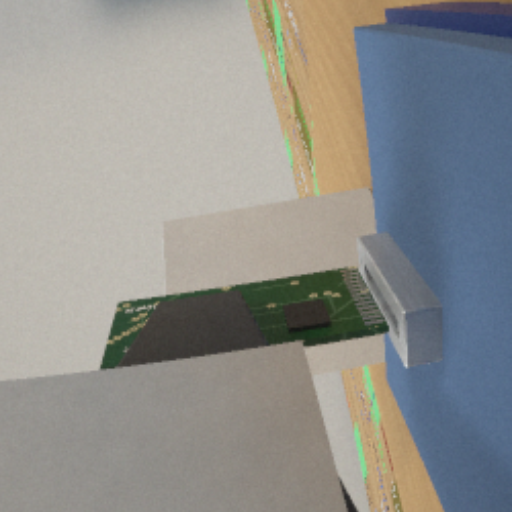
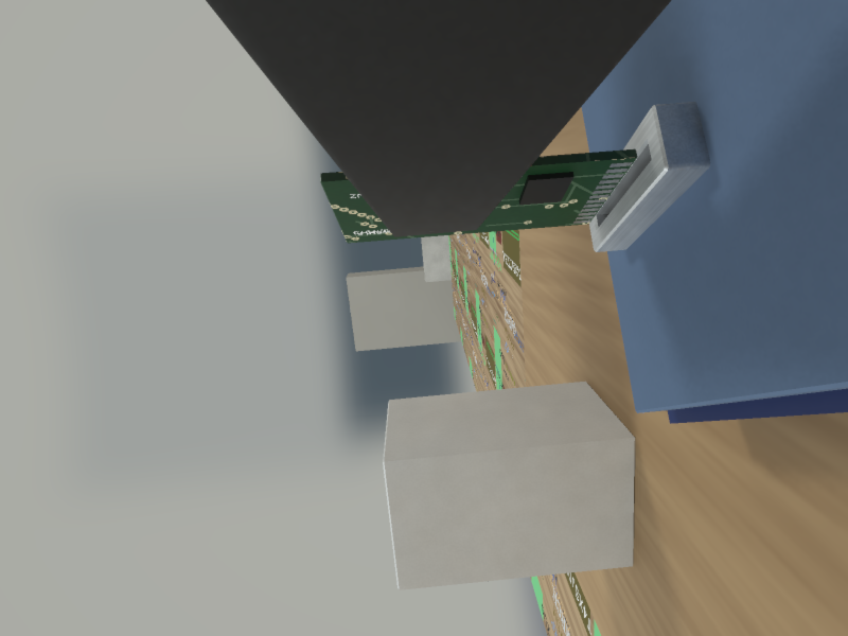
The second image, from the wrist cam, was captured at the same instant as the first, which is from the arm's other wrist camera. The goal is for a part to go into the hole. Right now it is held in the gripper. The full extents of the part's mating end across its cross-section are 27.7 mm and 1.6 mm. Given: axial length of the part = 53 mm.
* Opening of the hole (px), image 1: (378, 295)
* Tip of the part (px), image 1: (371, 296)
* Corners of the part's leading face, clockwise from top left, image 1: (356, 265), (388, 325), (389, 332), (356, 272)
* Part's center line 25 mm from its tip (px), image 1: (246, 316)
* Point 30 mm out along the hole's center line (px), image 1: (229, 321)
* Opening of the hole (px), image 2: (618, 190)
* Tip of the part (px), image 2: (610, 191)
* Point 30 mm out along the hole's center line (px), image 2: (461, 204)
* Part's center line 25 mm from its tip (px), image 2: (479, 201)
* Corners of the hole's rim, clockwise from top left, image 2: (646, 142), (649, 158), (596, 227), (594, 215)
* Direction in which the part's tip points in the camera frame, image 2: [1.00, -0.08, 0.02]
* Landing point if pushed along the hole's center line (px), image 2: (617, 190)
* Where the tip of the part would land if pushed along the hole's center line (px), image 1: (378, 294)
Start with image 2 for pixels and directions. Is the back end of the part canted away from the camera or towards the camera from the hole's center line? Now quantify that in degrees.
0 degrees
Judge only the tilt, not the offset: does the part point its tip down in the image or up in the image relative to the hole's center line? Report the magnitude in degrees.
0 degrees
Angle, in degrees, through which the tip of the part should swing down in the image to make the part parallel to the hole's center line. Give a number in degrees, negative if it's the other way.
0
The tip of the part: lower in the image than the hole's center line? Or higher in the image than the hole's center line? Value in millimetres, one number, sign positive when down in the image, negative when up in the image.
0.0
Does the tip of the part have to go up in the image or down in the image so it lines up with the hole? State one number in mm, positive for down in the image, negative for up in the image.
0.0
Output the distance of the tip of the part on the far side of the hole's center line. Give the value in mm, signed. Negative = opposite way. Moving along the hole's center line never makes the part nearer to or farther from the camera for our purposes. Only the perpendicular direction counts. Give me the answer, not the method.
0.2
